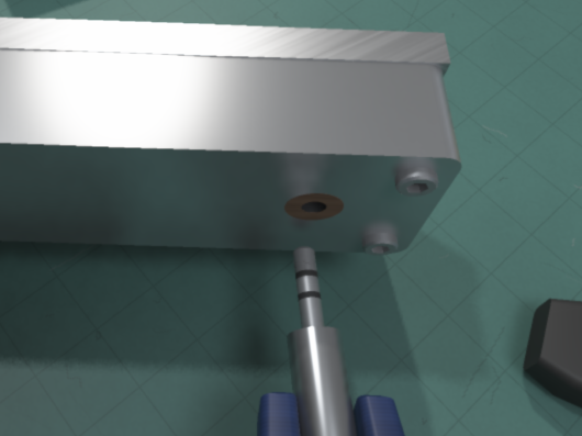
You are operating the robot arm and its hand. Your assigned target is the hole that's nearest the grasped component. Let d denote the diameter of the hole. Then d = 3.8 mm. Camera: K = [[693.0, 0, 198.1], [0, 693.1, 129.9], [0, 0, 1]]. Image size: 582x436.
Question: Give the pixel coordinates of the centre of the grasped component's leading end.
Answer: (303, 249)
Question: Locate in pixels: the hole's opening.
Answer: (313, 207)
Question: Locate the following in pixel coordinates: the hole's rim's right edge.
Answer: (326, 206)
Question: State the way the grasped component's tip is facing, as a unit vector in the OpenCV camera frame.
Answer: [-0.04, -0.84, 0.55]
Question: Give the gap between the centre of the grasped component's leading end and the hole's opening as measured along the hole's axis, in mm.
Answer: 2.2 mm
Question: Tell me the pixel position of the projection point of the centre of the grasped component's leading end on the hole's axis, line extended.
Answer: (314, 220)
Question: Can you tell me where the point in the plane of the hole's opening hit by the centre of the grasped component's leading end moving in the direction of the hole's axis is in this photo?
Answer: (302, 236)
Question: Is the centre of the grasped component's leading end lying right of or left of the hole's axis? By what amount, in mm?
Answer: Left, 2.1 mm
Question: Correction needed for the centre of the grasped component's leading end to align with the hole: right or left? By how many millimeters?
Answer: Right, 2.1 mm
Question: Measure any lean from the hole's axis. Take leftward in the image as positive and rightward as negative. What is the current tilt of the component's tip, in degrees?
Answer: 4°
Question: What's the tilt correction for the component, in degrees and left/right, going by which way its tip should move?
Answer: 4° right
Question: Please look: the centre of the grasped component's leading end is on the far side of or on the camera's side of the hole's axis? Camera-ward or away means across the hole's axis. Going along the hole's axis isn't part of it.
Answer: Far side
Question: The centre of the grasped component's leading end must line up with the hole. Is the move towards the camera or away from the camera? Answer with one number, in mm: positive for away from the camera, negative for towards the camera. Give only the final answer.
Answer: -10.6
